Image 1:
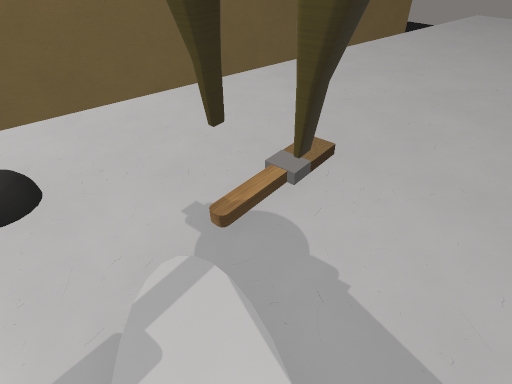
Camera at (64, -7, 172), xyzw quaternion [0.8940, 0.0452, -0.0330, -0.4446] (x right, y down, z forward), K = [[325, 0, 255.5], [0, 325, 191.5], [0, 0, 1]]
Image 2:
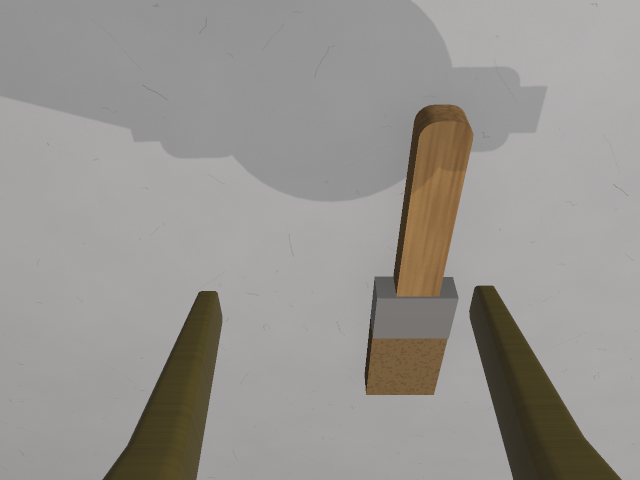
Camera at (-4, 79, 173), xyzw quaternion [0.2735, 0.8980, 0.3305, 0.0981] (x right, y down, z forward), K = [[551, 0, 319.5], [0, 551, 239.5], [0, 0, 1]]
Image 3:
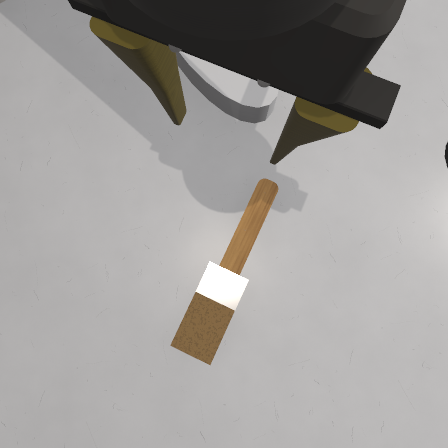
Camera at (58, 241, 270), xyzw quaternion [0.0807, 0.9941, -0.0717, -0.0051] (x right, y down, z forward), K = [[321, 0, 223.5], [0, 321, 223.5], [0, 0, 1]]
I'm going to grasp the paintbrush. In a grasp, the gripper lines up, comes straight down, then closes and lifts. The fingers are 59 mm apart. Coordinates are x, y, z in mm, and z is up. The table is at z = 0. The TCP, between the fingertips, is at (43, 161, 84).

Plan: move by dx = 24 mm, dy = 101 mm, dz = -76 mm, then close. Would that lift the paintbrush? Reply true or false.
true

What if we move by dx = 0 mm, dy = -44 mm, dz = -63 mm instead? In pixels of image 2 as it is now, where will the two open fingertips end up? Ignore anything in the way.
(147, 49) and (359, 44)

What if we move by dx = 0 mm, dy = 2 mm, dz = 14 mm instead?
(216, 357) and (488, 352)

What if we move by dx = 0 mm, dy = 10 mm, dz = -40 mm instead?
(260, 226) and (457, 222)

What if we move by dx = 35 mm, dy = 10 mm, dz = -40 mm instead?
(173, 271) and (355, 268)
